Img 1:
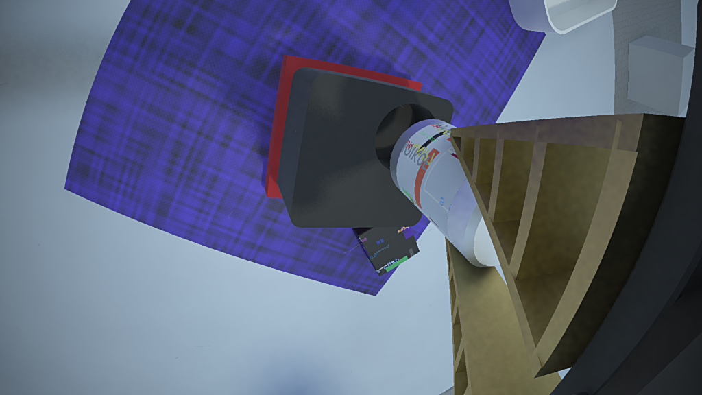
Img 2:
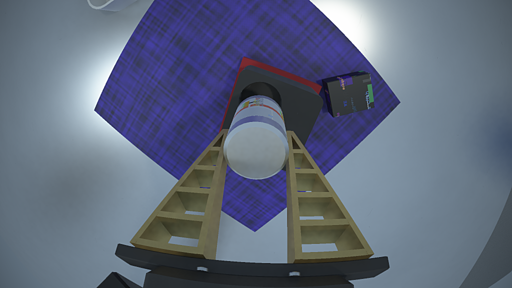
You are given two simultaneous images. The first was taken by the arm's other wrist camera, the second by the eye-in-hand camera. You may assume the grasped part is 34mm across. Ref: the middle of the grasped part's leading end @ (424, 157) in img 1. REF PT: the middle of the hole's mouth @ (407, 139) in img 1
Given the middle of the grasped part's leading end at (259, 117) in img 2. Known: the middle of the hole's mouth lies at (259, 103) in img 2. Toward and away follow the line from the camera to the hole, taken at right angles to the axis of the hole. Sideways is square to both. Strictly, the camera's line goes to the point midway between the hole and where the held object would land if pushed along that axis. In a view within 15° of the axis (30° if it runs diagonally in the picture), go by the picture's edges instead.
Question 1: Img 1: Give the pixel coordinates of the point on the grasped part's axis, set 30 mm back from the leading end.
(467, 188)

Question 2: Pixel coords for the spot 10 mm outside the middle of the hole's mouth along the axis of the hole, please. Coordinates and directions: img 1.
(418, 145)

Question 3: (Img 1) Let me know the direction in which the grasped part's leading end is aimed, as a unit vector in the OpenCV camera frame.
[-0.31, -0.45, 0.84]

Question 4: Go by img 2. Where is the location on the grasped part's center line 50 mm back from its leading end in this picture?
(256, 150)

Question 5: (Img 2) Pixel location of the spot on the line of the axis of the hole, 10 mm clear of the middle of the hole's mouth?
(259, 106)

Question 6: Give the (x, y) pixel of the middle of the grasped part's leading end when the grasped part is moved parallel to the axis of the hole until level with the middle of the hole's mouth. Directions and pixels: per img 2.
(260, 109)

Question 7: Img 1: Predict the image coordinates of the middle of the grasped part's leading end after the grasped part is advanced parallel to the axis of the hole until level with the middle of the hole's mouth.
(399, 141)

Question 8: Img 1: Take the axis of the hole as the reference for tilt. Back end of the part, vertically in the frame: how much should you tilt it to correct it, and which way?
2°, up

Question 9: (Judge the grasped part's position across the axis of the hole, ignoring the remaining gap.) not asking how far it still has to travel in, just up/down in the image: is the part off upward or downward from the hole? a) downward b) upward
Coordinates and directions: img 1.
a

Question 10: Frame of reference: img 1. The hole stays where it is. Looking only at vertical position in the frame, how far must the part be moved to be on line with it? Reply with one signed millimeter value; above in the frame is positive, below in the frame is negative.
+3 mm

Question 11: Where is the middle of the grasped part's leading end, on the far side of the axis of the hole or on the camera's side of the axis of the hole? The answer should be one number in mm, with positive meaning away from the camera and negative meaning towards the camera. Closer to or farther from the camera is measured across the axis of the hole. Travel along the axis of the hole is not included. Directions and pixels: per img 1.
-4

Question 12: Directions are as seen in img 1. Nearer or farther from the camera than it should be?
nearer

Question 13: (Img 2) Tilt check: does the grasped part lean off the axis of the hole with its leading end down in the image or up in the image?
Up

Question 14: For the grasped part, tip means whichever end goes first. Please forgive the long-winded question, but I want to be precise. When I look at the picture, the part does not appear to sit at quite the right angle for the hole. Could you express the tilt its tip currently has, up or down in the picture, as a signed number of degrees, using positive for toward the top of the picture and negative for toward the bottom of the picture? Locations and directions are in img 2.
+3°

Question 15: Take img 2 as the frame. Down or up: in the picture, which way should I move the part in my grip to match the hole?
up

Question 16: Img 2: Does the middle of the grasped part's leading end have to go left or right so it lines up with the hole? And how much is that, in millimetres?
0 mm
